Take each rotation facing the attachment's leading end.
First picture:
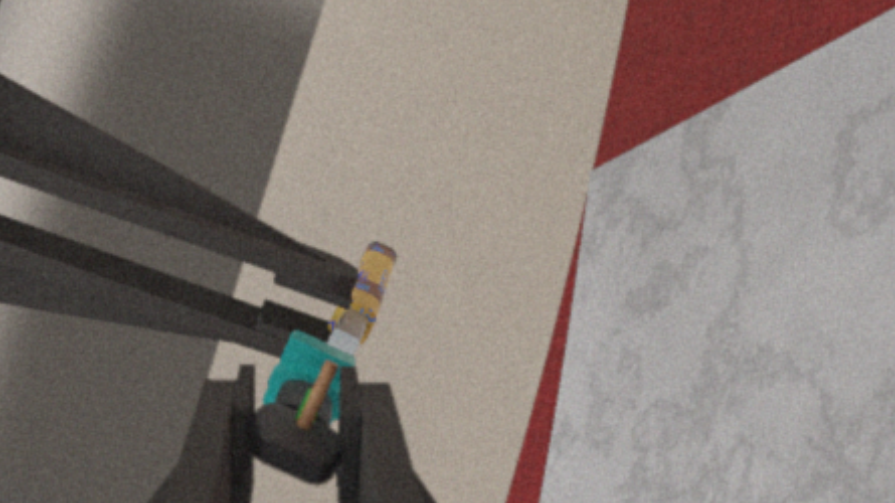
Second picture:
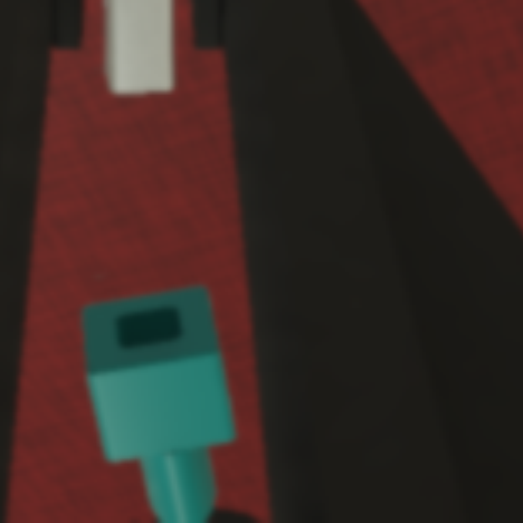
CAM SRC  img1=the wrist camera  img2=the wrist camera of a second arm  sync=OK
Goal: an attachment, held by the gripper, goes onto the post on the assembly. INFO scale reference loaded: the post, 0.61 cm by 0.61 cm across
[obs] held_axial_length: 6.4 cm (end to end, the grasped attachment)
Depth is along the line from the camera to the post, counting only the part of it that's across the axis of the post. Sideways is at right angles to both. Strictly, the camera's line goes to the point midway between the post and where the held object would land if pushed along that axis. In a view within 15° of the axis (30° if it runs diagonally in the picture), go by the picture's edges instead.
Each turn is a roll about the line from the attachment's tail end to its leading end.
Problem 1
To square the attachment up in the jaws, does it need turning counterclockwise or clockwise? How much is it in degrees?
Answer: 23° clockwise
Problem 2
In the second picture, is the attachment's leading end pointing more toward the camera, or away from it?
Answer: toward
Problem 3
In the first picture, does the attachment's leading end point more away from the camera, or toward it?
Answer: away
